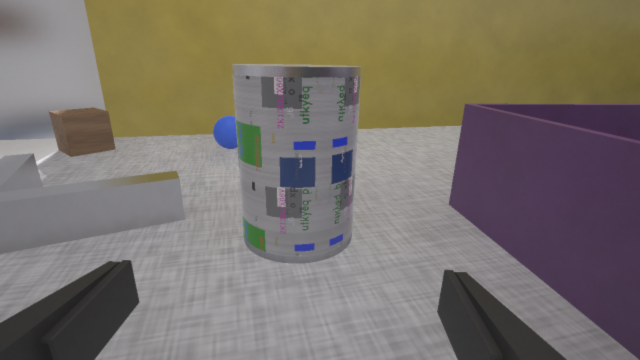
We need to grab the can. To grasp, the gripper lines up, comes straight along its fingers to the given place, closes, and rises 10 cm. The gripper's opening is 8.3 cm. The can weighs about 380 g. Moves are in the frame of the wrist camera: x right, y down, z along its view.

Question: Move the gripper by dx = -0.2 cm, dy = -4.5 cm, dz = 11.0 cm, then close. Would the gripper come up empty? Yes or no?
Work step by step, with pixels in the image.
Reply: Open fingertips: (233, 151) and (370, 155)
Their height above the table: 6.0 cm
Way in: clear.
The fingers overlap it by 2.7 cm from their tips.
Width at the pads: 6.9 cm
Once gripped, the pads press on it about 20° from head-on.
Weight: about 380 g
Center of mass: (297, 156)
The pads can hold that.
Answer: No
